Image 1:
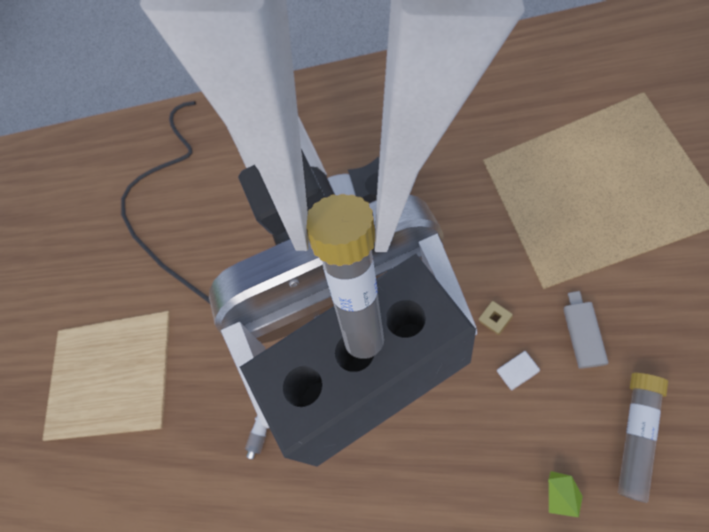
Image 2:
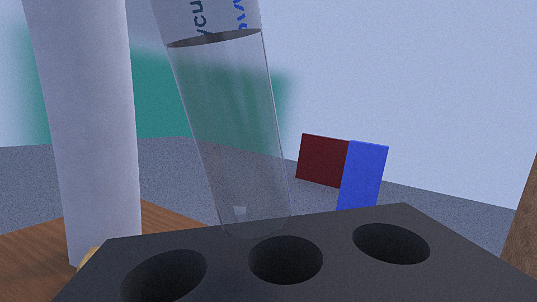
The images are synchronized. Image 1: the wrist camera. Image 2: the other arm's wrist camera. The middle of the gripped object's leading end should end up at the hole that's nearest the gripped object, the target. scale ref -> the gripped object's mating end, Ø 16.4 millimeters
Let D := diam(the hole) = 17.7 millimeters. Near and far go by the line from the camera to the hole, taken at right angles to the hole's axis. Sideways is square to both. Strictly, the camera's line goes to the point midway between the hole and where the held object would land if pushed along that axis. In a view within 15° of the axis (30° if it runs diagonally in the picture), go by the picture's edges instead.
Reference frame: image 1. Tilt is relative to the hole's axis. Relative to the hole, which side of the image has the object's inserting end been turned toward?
Left

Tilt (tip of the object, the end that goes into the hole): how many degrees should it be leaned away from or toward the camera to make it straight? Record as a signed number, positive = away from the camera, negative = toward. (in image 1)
8.7°

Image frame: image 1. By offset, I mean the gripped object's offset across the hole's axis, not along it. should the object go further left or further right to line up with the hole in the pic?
further left
